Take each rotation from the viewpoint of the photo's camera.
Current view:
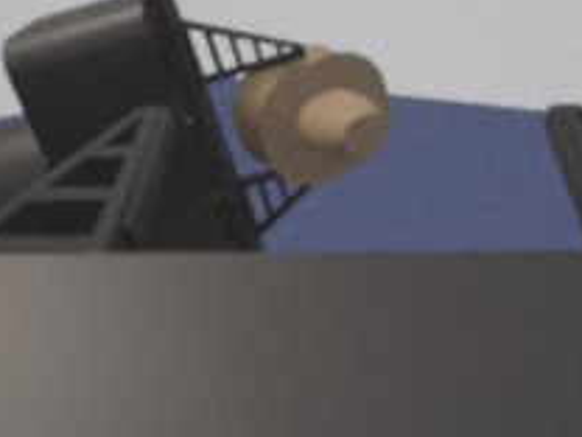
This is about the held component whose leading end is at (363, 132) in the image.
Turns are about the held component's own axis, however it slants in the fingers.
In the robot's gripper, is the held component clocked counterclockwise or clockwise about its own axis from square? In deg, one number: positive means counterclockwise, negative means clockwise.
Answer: 0
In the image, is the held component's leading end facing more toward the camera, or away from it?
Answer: Toward
